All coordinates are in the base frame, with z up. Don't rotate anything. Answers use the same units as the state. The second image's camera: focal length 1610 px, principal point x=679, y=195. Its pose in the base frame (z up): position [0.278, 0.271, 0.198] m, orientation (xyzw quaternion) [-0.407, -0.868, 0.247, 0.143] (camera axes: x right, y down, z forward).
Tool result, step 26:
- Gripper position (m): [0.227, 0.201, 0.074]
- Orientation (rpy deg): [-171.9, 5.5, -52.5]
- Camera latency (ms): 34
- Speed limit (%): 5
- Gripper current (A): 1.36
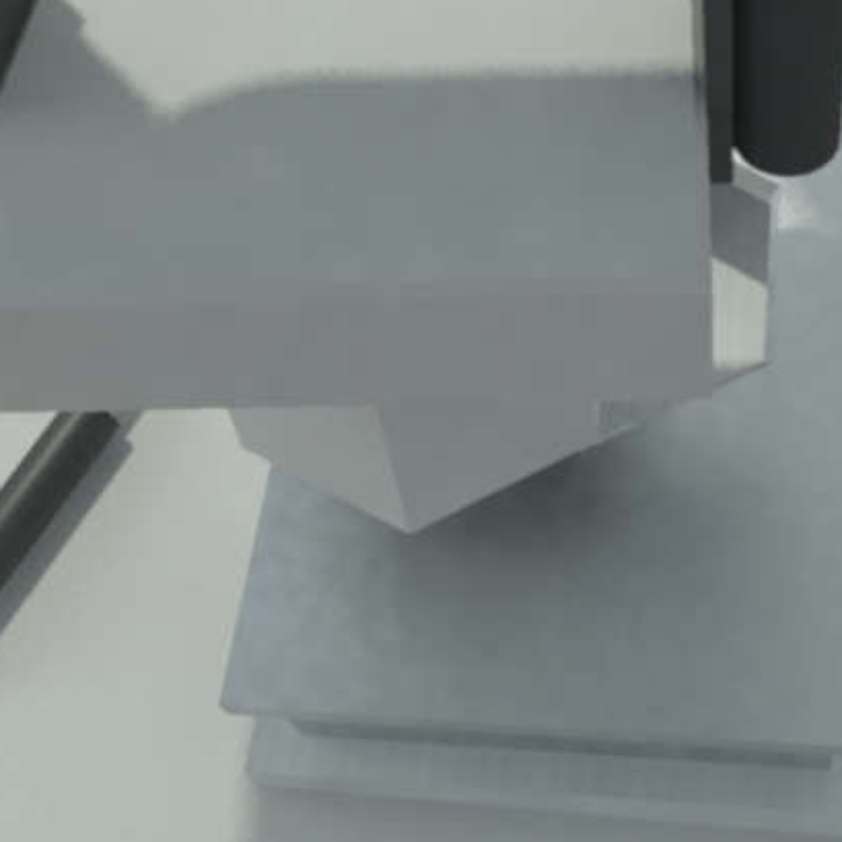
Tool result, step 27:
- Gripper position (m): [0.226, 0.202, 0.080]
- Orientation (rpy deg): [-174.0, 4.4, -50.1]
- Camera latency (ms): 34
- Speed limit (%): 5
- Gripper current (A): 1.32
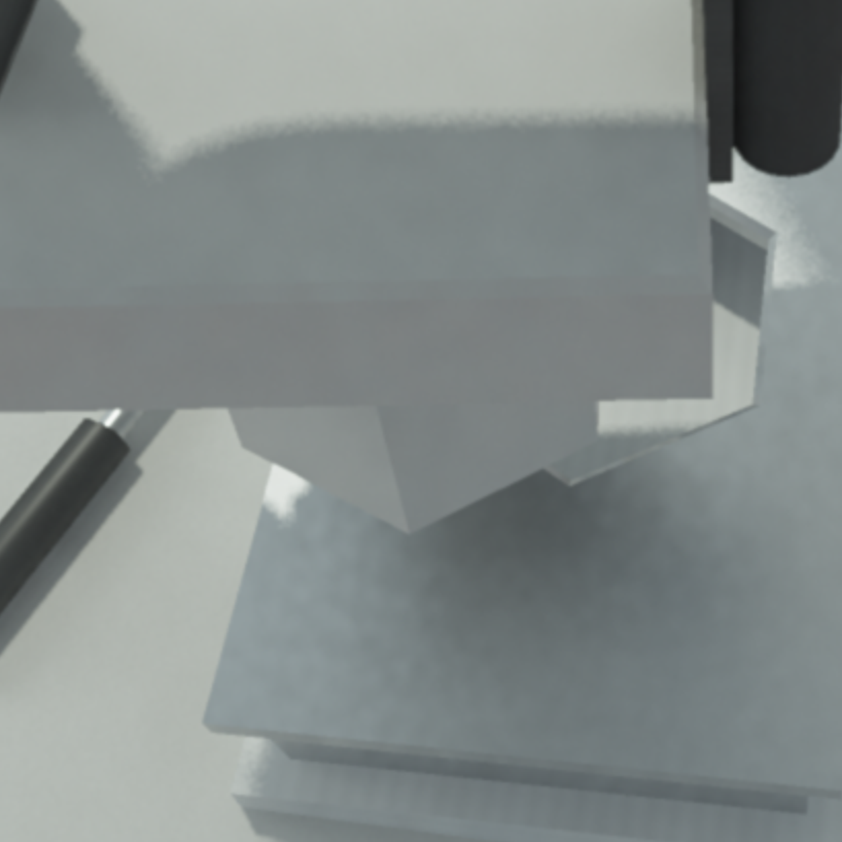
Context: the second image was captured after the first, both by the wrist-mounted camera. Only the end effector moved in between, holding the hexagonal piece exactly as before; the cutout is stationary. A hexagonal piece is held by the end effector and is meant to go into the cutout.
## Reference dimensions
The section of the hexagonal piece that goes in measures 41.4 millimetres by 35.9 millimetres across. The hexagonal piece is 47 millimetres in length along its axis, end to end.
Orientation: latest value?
[-174.0, 4.4, -50.1]
